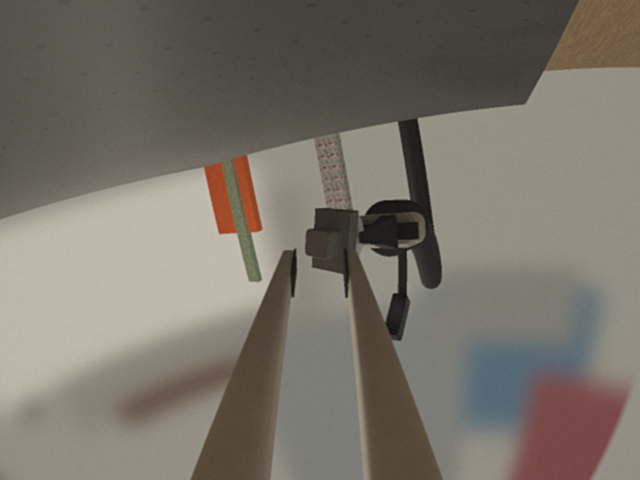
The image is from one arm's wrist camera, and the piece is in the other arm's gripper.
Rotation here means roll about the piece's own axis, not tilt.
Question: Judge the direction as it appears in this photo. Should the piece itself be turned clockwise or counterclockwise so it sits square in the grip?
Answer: Counterclockwise
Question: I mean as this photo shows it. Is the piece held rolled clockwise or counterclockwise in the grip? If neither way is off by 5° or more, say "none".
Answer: Clockwise
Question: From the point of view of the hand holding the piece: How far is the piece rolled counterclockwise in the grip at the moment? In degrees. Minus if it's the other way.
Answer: 10
